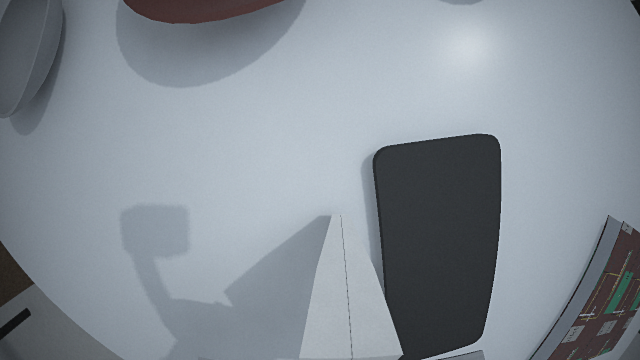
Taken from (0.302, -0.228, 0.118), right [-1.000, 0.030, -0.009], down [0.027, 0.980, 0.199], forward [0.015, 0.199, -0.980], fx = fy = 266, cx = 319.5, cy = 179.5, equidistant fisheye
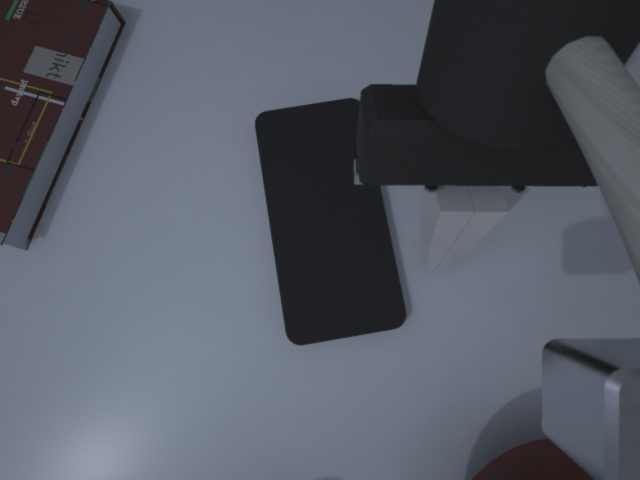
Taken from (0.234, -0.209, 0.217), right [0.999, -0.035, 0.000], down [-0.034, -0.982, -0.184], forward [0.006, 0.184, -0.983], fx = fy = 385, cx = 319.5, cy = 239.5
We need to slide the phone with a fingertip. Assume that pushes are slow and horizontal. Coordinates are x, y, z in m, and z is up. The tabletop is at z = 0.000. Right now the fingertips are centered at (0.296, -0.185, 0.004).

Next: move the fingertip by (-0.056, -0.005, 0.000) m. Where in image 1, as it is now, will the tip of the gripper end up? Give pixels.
(454, 206)

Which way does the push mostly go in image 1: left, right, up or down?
right

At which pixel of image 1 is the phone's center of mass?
(443, 268)

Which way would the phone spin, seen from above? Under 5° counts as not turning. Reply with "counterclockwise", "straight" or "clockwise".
clockwise

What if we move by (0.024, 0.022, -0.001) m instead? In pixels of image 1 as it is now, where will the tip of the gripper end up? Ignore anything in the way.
(291, 266)

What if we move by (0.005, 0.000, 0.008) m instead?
(328, 231)

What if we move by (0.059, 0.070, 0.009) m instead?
(234, 342)
